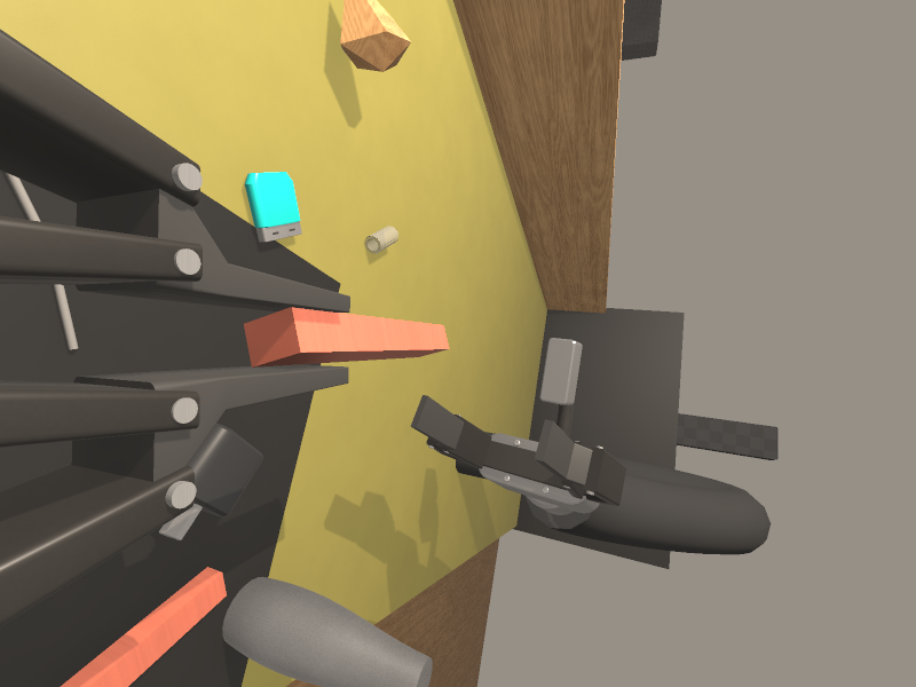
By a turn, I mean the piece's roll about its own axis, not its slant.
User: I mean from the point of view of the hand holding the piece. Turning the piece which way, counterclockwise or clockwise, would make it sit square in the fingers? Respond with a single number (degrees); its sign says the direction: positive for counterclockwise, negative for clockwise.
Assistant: -15.4
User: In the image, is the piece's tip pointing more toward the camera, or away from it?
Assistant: Away
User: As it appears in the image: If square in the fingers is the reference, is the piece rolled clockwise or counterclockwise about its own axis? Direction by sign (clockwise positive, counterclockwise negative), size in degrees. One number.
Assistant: -15.4
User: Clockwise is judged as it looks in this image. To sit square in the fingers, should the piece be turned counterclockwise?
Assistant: No
